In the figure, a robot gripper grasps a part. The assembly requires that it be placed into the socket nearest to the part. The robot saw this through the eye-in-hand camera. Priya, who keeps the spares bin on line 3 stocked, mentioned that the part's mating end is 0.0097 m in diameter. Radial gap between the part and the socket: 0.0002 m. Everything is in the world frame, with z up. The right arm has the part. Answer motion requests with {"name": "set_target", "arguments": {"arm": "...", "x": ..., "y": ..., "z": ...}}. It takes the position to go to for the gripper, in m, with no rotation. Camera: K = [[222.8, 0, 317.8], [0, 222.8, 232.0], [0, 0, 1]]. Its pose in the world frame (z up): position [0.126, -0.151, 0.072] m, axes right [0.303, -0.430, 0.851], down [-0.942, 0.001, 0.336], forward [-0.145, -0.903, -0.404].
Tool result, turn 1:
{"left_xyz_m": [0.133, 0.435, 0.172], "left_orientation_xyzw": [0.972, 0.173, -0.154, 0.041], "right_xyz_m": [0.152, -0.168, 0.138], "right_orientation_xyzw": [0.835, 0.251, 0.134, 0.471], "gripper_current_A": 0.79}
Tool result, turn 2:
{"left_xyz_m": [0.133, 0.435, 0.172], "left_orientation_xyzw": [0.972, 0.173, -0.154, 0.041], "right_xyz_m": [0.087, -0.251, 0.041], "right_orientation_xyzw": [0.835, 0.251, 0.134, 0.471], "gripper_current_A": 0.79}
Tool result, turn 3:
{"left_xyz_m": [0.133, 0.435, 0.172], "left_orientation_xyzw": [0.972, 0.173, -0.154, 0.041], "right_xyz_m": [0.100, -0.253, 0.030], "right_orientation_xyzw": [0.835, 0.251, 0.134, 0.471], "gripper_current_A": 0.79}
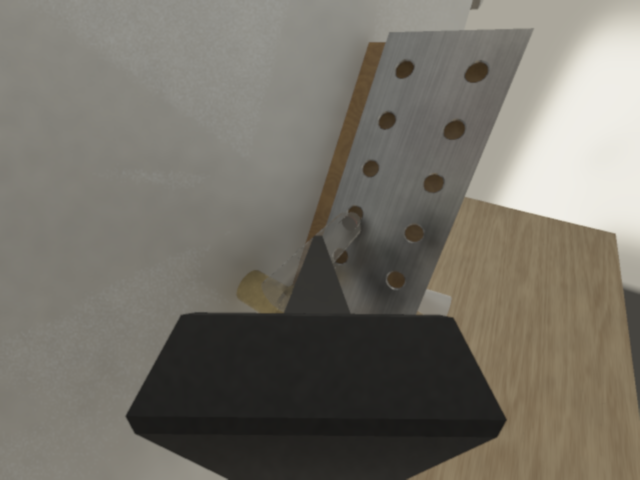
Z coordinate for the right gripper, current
0.030
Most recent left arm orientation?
[0.972, 0.173, -0.154, 0.041]
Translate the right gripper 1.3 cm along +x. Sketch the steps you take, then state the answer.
Now at [0.100, -0.253, 0.030]
Move by [0.013, 0.000, 0.000]
x: 0.100 + 0.013 = 0.113
y: -0.253 + 0.000 = -0.253
z: 0.030 + 0.000 = 0.030
So: {"name": "set_target", "arguments": {"arm": "right", "x": 0.113, "y": -0.253, "z": 0.030}}
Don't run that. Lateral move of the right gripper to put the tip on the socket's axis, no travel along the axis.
{"name": "set_target", "arguments": {"arm": "right", "x": 0.103, "y": -0.253, "z": 0.028}}
